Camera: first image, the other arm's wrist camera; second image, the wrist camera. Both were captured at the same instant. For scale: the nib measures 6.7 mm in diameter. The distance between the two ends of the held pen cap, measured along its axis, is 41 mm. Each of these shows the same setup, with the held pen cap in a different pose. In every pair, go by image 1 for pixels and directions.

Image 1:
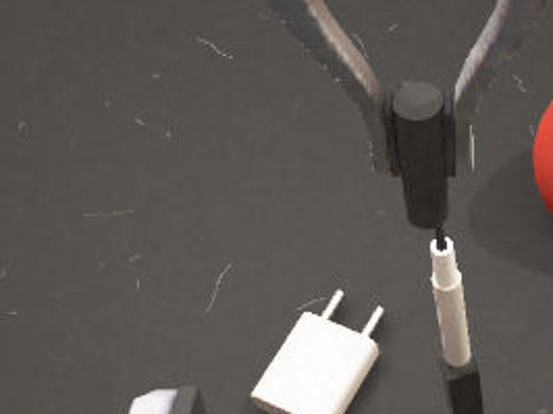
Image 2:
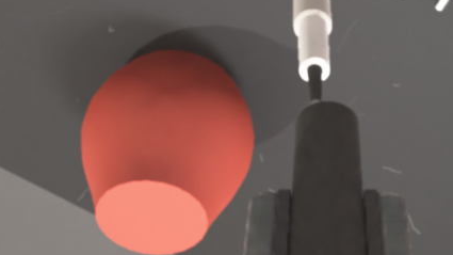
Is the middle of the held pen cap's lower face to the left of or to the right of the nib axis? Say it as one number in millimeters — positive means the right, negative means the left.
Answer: -2.3

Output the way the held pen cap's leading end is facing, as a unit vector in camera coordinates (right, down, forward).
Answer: [0.02, 0.52, 0.86]

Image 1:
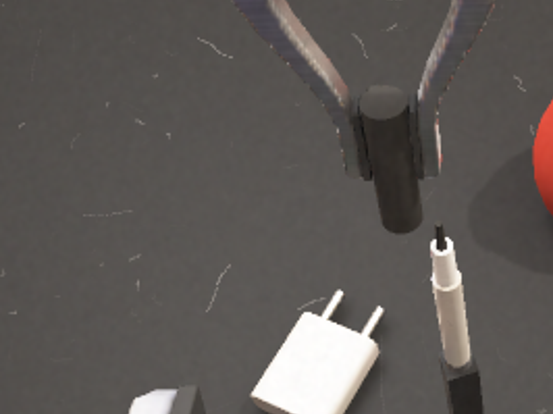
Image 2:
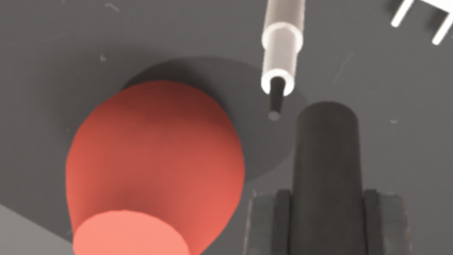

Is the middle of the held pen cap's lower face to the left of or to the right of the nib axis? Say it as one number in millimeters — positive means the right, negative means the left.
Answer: -9.1

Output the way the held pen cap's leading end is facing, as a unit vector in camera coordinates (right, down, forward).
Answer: [0.05, 0.58, 0.81]

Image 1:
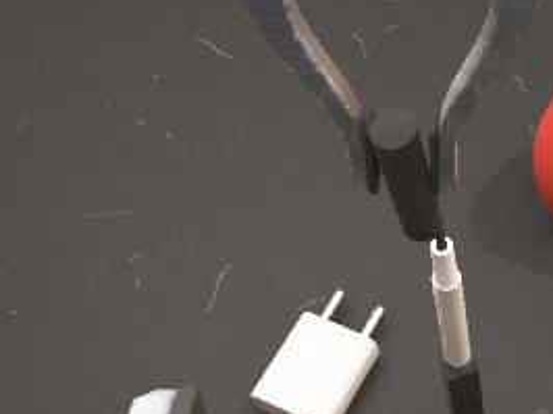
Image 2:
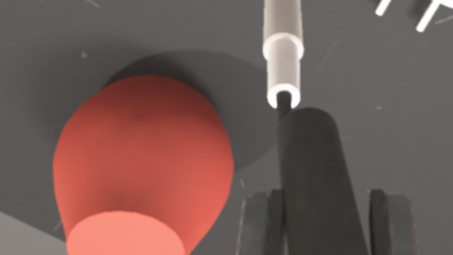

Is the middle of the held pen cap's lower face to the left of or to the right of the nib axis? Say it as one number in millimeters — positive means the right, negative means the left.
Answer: -4.0

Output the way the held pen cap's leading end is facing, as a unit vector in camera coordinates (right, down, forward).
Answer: [0.13, 0.46, 0.88]

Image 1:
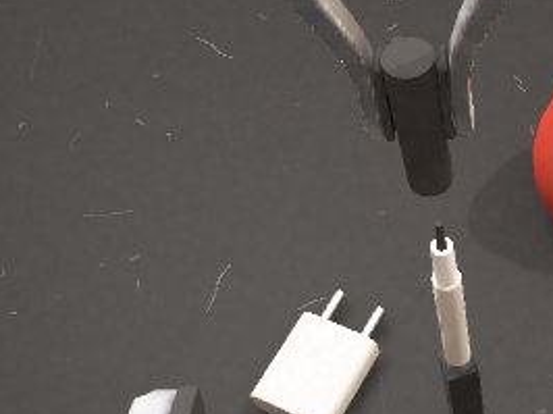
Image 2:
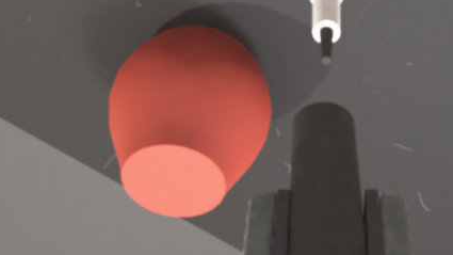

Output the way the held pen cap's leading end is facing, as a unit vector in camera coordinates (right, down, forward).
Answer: [0.08, 0.49, 0.87]

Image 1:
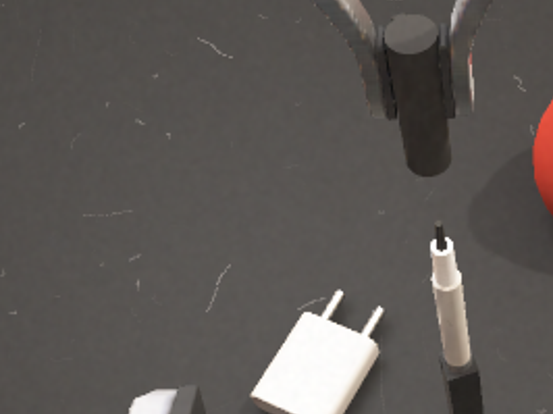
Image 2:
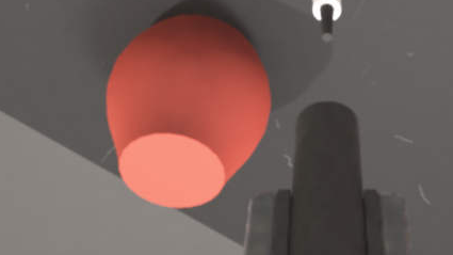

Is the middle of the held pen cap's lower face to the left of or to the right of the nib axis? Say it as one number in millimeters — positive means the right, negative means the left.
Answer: 0.0

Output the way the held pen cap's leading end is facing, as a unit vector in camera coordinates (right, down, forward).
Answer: [0.06, 0.50, 0.86]

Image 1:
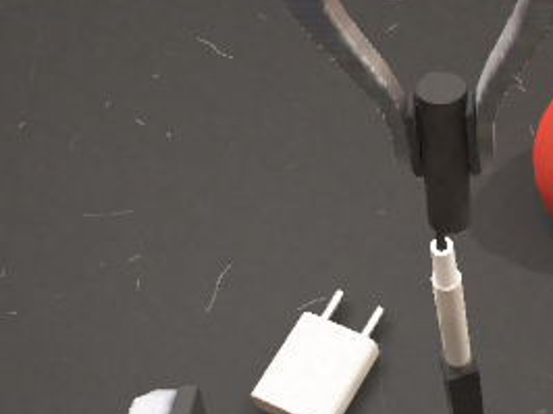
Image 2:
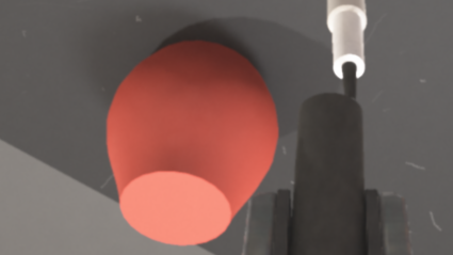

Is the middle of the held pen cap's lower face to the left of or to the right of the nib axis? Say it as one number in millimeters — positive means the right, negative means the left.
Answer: 3.0

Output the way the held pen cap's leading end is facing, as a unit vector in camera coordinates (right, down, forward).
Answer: [0.03, 0.64, 0.76]
